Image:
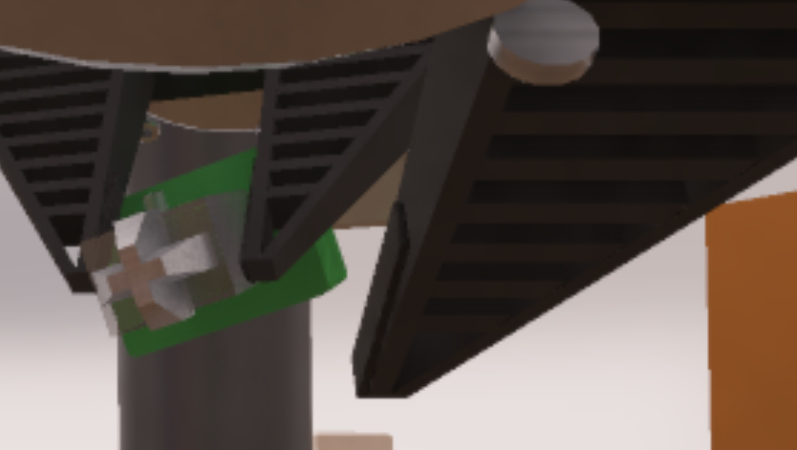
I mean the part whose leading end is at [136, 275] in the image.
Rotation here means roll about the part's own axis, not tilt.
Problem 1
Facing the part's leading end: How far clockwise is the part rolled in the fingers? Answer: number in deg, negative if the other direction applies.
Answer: -15

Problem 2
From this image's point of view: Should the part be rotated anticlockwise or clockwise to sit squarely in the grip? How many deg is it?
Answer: Clockwise, 15°

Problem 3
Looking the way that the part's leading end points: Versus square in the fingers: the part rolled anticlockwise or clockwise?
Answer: Clockwise

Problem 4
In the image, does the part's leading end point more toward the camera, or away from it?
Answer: Toward
